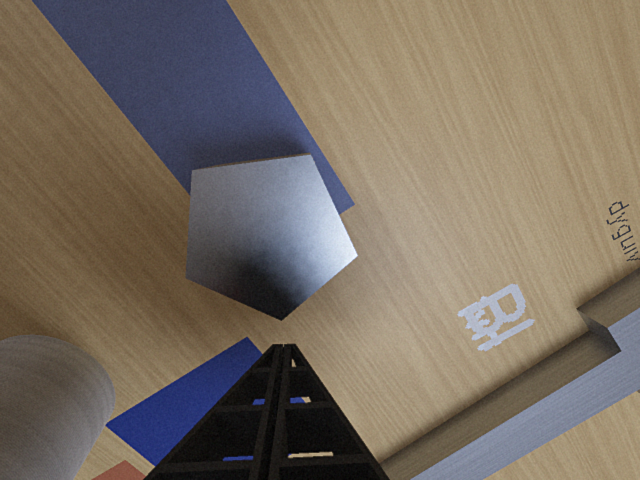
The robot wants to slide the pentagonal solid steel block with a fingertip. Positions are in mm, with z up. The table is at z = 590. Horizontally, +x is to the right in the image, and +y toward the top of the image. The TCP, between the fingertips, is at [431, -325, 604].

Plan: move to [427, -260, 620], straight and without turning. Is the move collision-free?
No.

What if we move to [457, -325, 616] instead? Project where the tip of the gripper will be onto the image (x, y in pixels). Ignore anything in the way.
[366, 372]
